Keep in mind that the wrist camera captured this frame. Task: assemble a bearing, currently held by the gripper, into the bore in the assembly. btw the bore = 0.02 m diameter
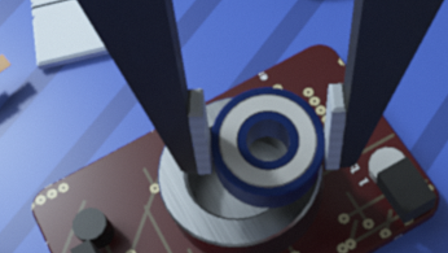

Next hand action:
Tilt the bearing's upper end 5° left and 10° away from the camera, pivoting on its lower end. Shift the bearing 5.6 mm left and 2.7 mm away from the camera. Then push it straight in.
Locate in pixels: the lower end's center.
(267, 155)
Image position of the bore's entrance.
(238, 167)
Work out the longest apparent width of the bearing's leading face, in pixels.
108 px
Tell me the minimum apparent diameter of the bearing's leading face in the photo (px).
102 px
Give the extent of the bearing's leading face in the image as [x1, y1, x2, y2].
[213, 105, 321, 208]
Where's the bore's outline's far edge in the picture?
(226, 122)
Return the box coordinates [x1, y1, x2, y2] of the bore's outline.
[186, 120, 291, 216]
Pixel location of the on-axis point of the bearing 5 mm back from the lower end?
(267, 146)
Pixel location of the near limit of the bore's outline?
(252, 214)
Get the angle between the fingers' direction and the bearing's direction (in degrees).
15°
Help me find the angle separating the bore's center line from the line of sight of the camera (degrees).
27°
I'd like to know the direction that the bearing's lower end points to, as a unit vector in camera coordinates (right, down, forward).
[-0.05, 0.25, 0.97]
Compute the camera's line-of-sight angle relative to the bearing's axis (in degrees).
19°
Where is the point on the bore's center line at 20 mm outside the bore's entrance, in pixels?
(220, 113)
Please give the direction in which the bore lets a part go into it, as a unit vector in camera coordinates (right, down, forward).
[0.08, 0.38, 0.92]
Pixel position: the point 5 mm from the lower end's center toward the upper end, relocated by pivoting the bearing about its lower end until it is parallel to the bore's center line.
(264, 142)
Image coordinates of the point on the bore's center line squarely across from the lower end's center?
(233, 151)
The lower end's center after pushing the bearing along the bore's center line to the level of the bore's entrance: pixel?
(271, 171)
